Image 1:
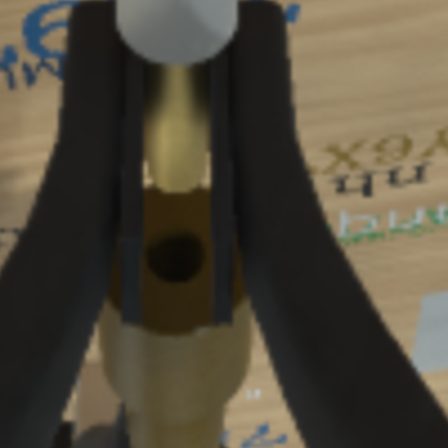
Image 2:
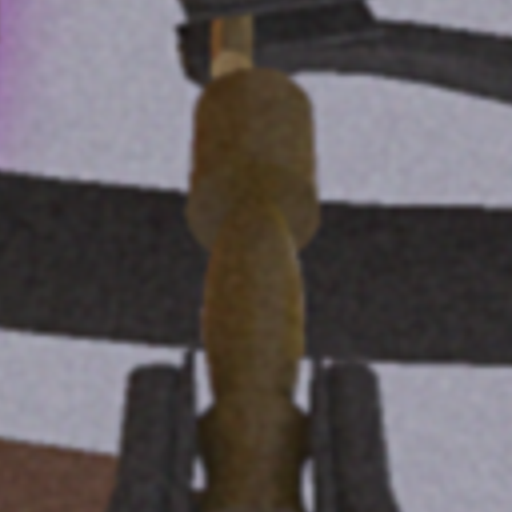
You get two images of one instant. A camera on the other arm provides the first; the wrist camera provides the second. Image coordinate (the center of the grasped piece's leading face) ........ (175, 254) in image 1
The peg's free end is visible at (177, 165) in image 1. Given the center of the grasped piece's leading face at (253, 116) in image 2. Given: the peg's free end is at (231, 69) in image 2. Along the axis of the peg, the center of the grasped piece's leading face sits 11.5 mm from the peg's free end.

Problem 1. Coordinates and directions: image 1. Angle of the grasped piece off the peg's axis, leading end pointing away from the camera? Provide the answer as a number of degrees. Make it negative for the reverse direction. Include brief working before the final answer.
Leading end at (175, 254)
30 mm back along its center line: (175, 384)
If it were straight, that would be at (175, 384)
The difference has a component of 0.0 px farther from the camera
At about 8.91 px/mm, that's 0.0 / 8.91 = 0.0 mm
Its rear end leans asin(0.0 / 30) = 0° that way
So: 0
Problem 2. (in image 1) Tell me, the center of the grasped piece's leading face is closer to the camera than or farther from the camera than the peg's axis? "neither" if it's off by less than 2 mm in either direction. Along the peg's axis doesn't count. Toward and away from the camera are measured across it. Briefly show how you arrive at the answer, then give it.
Image 1: leading end at (175, 254), peg at (177, 165)
Image 2: leading end at (253, 116), peg at (231, 69)
Let g be the gap along the axis, d the offset away from image 1's camera, and s the offset to the right in image 1
s ≈ -0.1 mm
In image 1 it looks 8.5 mm out along the axis: 0.5 g - 0.86 d = 8.5
In image 2 it looks 3.1 mm across the axis (right is positive): -1.0 d + 0.03 s = 3.1
Solving: g = 11.7 mm, d = -3.1 mm
So: closer
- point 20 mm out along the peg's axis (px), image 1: (177, 266)
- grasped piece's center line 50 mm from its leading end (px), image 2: (253, 396)
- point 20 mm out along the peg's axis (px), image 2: (229, 155)
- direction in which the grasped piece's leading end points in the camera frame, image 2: [-0.01, -0.56, 0.83]
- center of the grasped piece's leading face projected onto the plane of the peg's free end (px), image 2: (253, 68)
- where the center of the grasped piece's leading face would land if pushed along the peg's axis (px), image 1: (175, 195)
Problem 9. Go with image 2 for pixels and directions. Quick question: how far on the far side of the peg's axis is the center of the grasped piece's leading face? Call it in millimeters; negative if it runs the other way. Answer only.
-0.2
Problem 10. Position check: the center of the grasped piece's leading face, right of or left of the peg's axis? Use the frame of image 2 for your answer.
right
